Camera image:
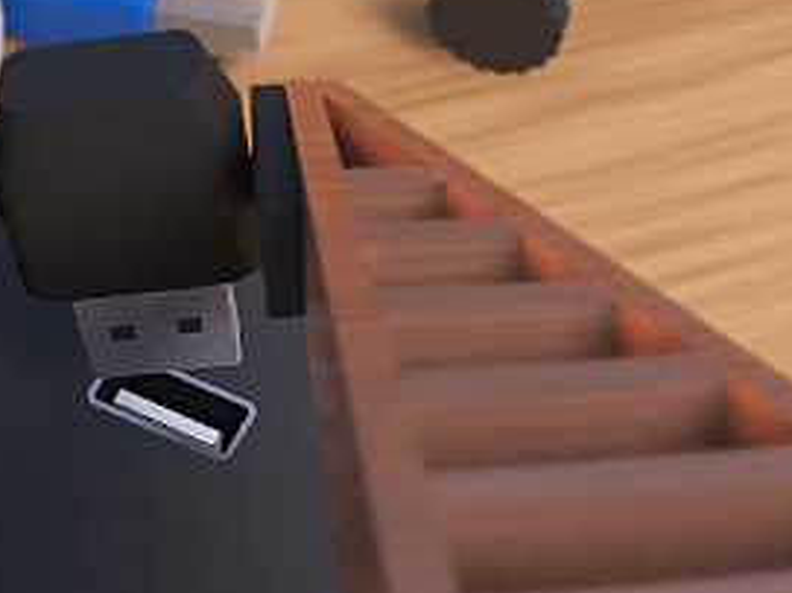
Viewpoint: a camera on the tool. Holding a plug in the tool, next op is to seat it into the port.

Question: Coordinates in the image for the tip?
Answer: (167, 351)

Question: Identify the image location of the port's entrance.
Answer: (171, 403)

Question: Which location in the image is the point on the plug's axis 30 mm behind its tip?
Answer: (100, 79)

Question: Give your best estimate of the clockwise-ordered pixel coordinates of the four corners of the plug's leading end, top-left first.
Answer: (94, 338), (239, 322), (241, 365), (94, 381)

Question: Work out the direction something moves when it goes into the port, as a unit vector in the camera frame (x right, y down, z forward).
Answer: [0.00, 0.64, 0.77]

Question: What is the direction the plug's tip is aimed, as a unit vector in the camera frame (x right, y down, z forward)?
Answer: [0.11, 0.69, 0.72]

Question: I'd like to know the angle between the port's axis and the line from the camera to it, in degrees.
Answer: 33 degrees

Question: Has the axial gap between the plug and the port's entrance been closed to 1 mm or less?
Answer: No

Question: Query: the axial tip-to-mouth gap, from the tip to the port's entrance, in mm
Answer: 8 mm

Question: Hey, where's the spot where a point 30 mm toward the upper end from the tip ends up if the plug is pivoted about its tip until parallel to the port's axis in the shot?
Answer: (145, 98)

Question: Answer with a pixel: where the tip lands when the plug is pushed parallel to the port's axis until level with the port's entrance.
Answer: (171, 403)

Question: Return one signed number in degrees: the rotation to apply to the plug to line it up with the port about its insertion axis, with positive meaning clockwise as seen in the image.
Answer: 30

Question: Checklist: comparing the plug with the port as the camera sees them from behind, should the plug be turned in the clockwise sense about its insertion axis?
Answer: Yes

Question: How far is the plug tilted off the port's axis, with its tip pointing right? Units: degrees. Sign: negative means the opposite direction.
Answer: 6

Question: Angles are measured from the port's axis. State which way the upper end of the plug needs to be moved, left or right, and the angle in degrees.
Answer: Right, 6 degrees

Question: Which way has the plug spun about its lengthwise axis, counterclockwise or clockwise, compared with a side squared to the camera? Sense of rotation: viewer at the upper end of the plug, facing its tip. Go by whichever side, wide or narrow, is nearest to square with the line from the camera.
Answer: Clockwise

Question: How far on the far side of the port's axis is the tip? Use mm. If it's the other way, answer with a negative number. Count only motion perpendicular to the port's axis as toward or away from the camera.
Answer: 0

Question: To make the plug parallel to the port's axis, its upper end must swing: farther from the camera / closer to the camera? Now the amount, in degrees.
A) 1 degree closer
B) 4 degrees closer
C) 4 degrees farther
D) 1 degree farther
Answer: B

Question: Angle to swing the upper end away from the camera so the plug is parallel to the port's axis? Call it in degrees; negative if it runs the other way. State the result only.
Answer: -4
